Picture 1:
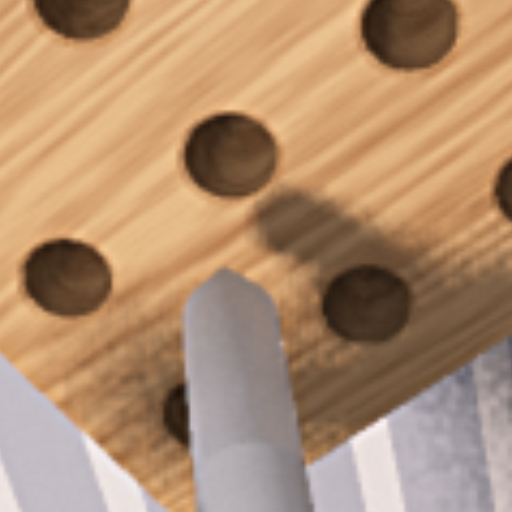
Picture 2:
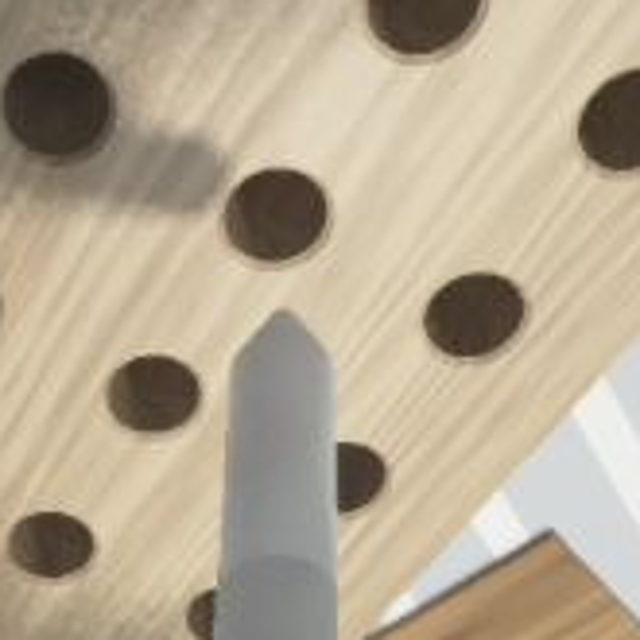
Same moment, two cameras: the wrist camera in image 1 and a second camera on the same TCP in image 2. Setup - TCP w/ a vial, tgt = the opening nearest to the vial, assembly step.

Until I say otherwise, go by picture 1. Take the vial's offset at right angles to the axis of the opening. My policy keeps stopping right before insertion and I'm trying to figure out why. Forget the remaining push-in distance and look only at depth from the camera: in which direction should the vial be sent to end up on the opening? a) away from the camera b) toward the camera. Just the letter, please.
b

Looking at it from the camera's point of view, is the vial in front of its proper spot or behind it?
behind

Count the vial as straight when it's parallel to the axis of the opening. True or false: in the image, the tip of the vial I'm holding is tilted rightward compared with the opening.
False

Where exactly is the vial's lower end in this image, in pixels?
(224, 277)

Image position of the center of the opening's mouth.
(230, 159)

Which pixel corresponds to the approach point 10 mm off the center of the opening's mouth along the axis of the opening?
(228, 190)

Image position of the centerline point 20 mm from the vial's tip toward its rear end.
(235, 361)

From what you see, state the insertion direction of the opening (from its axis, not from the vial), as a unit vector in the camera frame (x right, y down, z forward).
[0.01, -0.57, 0.82]

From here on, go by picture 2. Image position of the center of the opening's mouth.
(276, 219)

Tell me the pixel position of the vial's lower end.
(283, 318)

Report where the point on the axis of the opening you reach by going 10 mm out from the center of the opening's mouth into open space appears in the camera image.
(282, 263)

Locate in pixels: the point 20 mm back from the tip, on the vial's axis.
(280, 432)

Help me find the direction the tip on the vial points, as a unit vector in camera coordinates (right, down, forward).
[0.09, -0.75, 0.66]

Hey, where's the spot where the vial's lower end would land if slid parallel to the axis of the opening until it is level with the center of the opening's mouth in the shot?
(265, 193)

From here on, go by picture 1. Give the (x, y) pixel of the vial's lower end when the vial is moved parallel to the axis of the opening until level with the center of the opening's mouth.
(231, 184)
